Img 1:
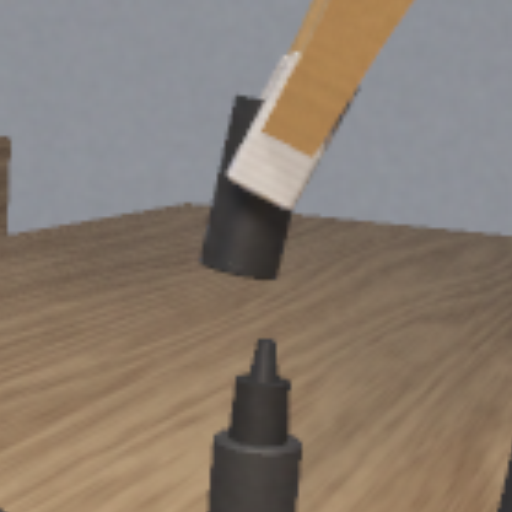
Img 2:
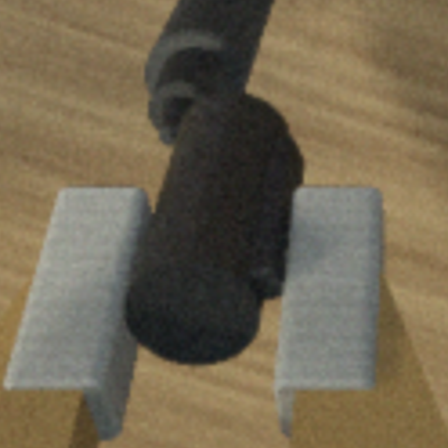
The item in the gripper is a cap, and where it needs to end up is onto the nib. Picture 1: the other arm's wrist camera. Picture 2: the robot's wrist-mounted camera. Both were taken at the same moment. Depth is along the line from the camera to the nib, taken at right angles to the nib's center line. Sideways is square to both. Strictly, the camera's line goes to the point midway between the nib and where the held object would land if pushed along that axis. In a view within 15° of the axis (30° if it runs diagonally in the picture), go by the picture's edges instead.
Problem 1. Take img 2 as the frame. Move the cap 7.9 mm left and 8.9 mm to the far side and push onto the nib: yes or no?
No. Swing the cap's tail end 3° left and 7° to the near side, pivoting on its leading end. Then make that move, and push it straight on.

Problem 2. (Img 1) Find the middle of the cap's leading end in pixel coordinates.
[237, 270]

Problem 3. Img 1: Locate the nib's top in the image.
[266, 340]

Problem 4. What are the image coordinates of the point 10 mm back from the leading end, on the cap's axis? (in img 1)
[250, 214]

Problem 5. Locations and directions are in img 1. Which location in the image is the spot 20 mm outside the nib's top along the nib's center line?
[277, 221]

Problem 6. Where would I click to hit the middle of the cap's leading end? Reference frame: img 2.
[235, 136]

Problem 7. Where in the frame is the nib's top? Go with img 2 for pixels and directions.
[169, 136]

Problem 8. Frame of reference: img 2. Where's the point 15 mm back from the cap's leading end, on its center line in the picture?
[215, 219]

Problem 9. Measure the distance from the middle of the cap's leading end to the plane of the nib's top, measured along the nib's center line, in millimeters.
9.9 mm

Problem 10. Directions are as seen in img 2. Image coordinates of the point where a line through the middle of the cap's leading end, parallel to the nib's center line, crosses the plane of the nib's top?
[247, 99]

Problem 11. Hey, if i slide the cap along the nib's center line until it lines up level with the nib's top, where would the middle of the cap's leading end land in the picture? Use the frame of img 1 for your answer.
[233, 326]
